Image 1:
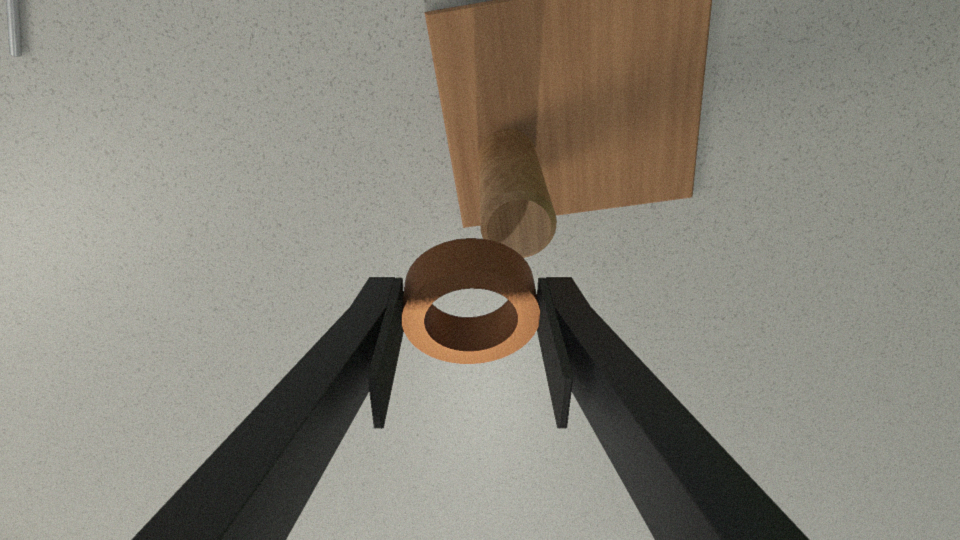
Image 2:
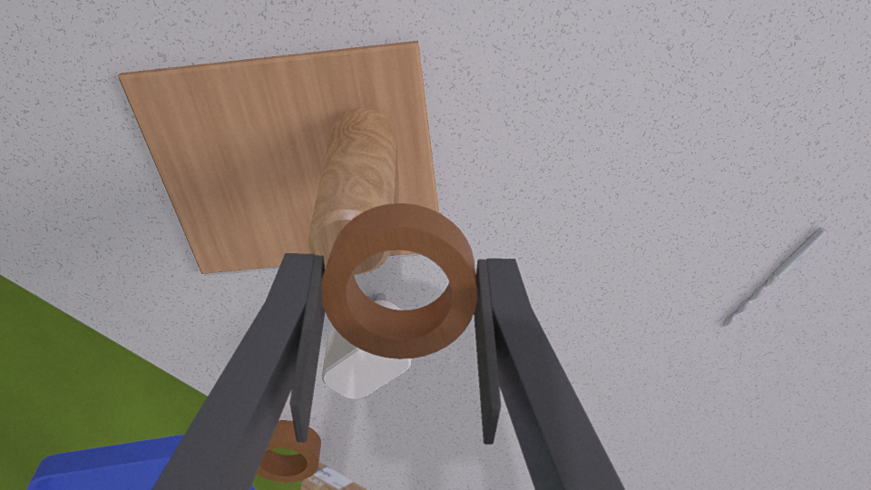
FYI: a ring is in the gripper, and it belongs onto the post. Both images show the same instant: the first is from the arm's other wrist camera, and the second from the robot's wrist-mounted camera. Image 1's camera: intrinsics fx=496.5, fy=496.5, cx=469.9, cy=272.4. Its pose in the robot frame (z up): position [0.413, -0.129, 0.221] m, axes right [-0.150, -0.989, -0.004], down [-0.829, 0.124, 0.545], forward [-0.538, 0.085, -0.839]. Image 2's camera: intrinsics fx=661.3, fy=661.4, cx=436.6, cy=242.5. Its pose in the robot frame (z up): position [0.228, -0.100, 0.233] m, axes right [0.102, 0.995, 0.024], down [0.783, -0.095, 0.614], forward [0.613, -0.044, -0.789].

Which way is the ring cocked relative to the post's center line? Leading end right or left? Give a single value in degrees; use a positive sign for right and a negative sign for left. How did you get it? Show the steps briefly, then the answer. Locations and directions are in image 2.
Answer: Leading end at [402, 268]
10 mm back along its center line: [399, 289]
If it were straight, that would be at [401, 295]
The difference has a component of 2.3 px left
At about 4.19 px/mm, that's 2.3 / 4.19 = 0.5 mm
Its back end leans asin(0.5 / 10) = 3° that way, so its leading end points right
=> 3

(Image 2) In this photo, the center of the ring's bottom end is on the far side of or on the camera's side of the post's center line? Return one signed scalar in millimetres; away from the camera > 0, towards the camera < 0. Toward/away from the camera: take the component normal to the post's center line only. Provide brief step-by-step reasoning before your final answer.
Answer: Image 2: leading end at [402, 268], post at [349, 247]
Image 1: leading end at [469, 287], post at [519, 229]
Let g be the gap along the axis, d the offset away from image 2's camera, and s the offset to the right in image 2
s ≈ 14.4 mm
In image 2 it looks 3.5 mm out along the axis: 0.63 g + 0.78 d - 0.05 s = 3.5
In image 1 it looks 13.9 mm out along the axis: 0.48 g - 0.85 d - 0.23 s = 13.9
Solving: g = 18.7 mm, d = -9.7 mm
=> -9.7

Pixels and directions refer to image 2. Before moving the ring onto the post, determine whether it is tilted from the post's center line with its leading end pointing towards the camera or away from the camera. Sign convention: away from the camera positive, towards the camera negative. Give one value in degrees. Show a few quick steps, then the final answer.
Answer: If it were straight, the ring would be seen about 40° from end-on
It's seen about 30° from end-on
Its back end leans 40 - 30 = 10° towards the camera, so its leading end points away from the camera
=> 10

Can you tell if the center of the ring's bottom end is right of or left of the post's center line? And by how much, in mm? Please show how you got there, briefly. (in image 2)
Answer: Leading end at [402, 268], post at [349, 247]
Gap along the axis ≈ 18.9 mm
Pushed straight on, it lands at [403, 224]
Its miss has a component of 52.1 px right
Scale that way ≈ 3.62 px/mm
Offset = 52.1 / 3.62 = 14.4 mm
=> Right, 14.4 mm
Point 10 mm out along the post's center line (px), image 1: [521, 245]
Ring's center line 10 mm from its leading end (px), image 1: [470, 313]
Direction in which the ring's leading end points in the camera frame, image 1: [-0.04, -0.68, 0.73]
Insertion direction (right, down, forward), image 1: [0.00, -0.54, 0.84]
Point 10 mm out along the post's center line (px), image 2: [346, 270]
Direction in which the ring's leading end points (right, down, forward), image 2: [0.01, -0.47, 0.88]
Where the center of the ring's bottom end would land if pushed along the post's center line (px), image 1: [469, 253]
